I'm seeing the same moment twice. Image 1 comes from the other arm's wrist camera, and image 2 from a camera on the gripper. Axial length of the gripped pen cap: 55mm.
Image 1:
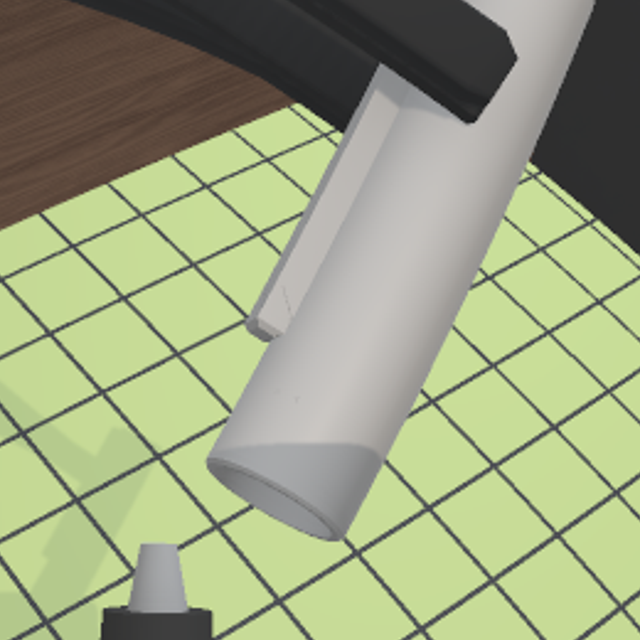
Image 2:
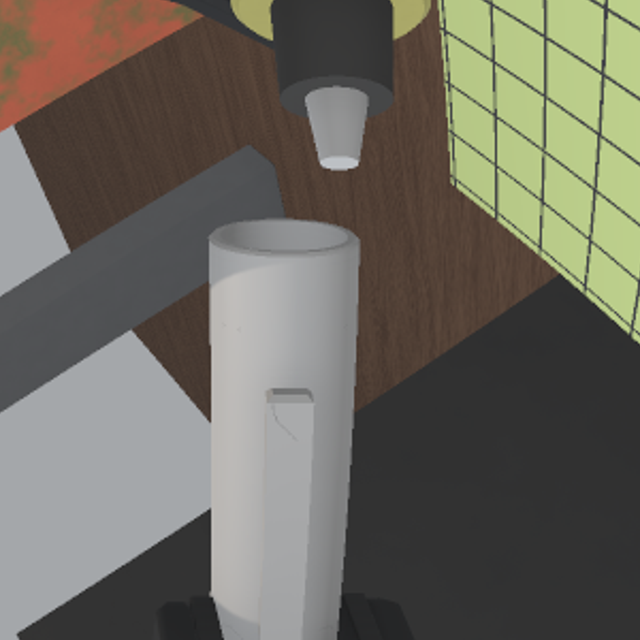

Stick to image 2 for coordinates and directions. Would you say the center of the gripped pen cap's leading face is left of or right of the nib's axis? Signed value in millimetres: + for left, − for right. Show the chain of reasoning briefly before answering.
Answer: Leading end at (284, 234), nib at (339, 163)
Gap along the axis ≈ 3.4 mm
Pushed straight on, it lands at (283, 195)
Its miss has a component of 56.6 px left
Scale that way ≈ 12.52 px/mm
Offset = 56.6 / 12.52 = 4.5 mm
Answer: +4.5
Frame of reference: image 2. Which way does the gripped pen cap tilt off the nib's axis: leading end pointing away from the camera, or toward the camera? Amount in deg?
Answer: toward, 30°
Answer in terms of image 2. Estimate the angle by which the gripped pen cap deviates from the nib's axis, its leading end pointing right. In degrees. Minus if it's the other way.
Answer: +1
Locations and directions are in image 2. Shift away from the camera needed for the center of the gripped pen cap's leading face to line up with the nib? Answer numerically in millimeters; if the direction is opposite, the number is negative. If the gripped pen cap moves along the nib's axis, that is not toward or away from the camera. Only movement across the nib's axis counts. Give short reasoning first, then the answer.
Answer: Image 2: leading end at (284, 234), nib at (339, 163)
Image 1: leading end at (272, 502), nib at (158, 543)
Let g be the gap along the axis, d the offset away from image 2's camera, and s the offset to the right in image 2
s ≈ -4.5 mm
In image 2 it looks 5.9 mm out along the axis: 0.94 g + 0.35 d + 0.01 s = 5.9
In image 1 it looks 9.0 mm across the axis (right is positive): 0.95 d - 0.31 s = 9.0
Solving: g = 3.3 mm, d = 8.0 mm
Answer: -8.0
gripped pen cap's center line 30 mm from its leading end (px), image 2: (277, 552)
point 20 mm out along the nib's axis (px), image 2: (342, 424)
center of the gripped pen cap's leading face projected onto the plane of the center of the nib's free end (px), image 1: (272, 546)
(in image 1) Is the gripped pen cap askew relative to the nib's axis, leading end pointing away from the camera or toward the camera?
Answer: toward
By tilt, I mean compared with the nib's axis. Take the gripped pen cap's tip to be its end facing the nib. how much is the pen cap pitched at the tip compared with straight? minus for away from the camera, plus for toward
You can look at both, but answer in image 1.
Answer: +10°
